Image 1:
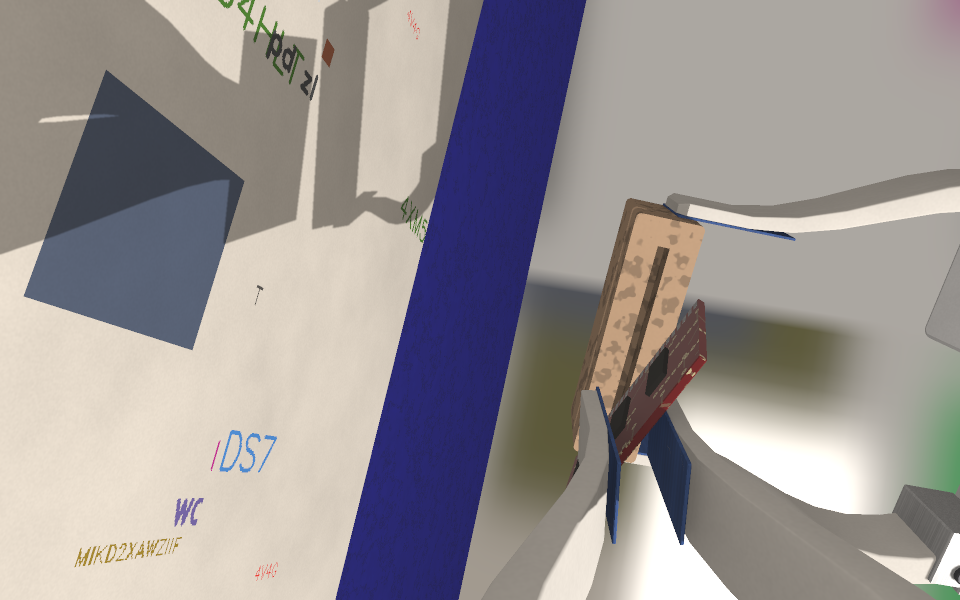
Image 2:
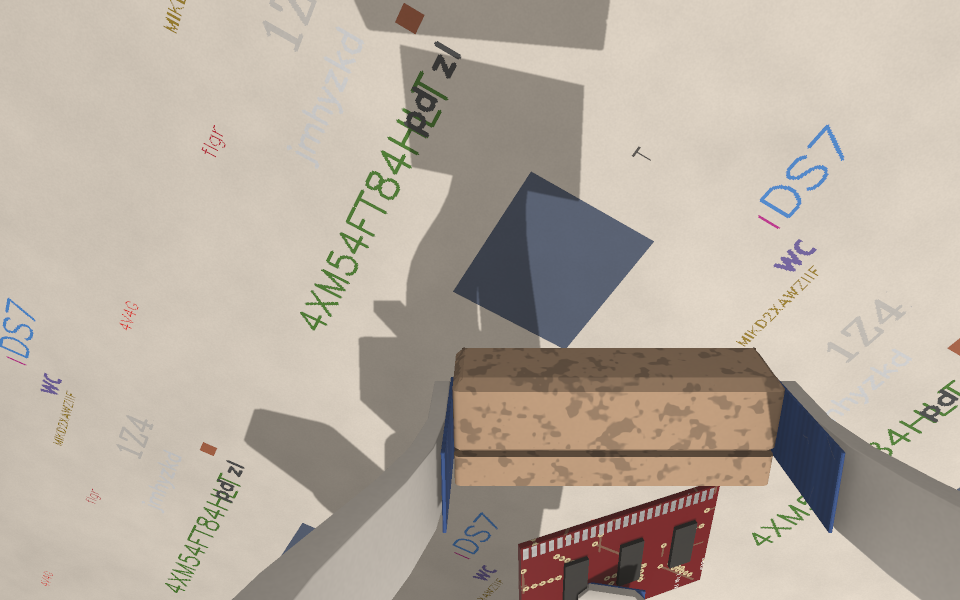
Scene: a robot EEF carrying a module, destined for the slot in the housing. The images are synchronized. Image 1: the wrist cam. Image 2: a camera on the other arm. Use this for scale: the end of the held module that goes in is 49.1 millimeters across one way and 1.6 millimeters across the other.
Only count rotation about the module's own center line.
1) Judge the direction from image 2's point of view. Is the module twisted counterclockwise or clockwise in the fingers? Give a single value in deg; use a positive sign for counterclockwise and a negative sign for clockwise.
31
